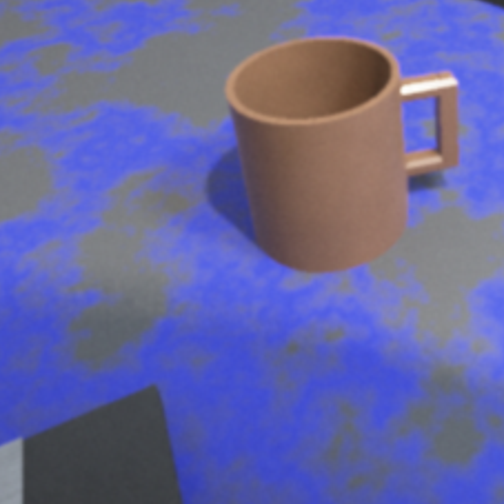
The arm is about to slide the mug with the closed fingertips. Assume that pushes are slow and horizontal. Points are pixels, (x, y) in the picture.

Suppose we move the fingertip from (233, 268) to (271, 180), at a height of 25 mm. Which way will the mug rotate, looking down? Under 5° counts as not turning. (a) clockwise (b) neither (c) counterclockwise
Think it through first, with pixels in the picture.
In the picture, it goes mostly up.
The center of mass is at (337, 158). Projected to the push's height, it's at (339, 174).
The push's line passes left of the center of mass.
Pushing up, left of the center of mass, turns it clockwise.
Answer: a
